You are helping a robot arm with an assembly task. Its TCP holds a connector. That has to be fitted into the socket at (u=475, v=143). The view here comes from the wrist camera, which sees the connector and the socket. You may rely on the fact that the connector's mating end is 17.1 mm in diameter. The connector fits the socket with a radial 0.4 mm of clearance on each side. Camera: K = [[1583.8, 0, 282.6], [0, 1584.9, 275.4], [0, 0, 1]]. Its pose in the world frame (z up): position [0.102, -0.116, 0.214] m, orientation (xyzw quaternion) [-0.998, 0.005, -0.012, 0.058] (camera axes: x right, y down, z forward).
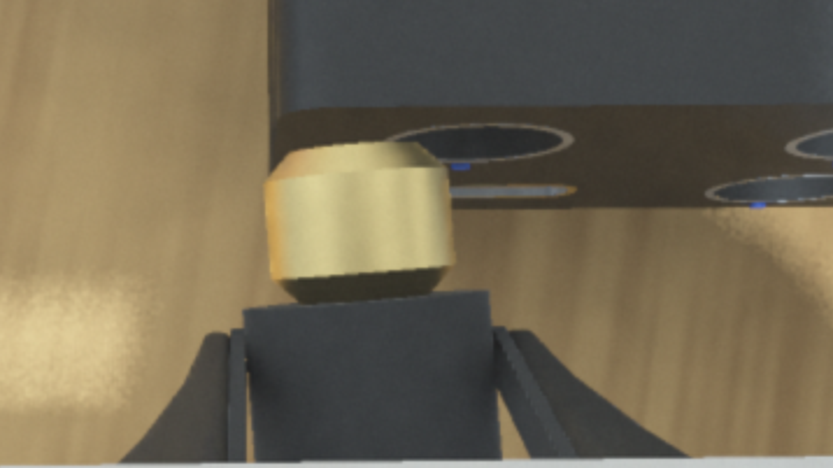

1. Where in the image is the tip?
(353, 148)

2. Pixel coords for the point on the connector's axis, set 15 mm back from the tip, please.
(366, 310)

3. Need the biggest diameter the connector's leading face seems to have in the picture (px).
129

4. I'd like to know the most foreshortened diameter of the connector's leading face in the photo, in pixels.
9

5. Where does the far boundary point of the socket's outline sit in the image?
(473, 159)

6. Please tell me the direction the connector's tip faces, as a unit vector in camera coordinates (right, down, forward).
[-0.08, -1.00, -0.01]

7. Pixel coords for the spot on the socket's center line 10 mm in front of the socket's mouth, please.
(478, 239)

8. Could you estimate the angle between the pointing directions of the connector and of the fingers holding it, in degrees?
75.3

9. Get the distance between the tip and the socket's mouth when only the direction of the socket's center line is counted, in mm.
3.8

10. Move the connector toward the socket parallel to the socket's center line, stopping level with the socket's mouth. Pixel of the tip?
(352, 109)

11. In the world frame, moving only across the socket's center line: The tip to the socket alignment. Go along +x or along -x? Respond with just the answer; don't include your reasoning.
+x

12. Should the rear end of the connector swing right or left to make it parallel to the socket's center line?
Left

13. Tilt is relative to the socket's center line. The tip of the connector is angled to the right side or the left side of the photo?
It is angled to the left side.

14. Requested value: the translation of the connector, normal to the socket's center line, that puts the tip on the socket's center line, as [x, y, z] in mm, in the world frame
[13.9, 0.0, -16.8]

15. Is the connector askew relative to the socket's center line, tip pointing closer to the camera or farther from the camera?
Closer

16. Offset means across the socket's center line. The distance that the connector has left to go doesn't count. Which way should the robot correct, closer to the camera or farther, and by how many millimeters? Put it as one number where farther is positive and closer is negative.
+18.2 mm

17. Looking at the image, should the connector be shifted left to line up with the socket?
No

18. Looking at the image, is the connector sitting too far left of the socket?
Yes

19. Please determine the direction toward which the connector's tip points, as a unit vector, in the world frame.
[-0.07, 0.99, 0.12]

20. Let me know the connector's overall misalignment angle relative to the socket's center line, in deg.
8.0
